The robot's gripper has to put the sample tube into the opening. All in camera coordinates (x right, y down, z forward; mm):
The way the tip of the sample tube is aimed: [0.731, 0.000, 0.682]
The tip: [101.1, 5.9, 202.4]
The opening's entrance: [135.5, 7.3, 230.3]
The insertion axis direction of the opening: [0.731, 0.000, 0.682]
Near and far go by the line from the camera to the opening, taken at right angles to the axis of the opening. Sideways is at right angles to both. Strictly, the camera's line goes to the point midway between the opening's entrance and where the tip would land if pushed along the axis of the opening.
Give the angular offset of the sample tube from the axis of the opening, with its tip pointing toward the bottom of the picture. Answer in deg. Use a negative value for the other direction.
0
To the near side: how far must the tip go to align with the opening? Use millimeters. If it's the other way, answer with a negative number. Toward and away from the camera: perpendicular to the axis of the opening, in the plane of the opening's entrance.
2.9
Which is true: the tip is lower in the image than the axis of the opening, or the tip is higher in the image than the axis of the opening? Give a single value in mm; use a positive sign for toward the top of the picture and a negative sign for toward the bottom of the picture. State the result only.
1.6
